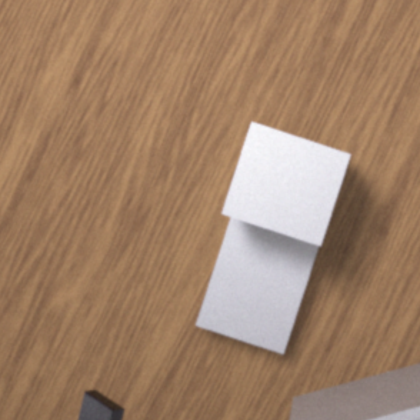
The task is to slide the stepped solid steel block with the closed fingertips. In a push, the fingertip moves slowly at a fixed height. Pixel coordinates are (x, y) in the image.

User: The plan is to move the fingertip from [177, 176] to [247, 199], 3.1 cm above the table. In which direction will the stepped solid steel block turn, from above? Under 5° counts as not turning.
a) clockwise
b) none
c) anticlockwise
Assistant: b
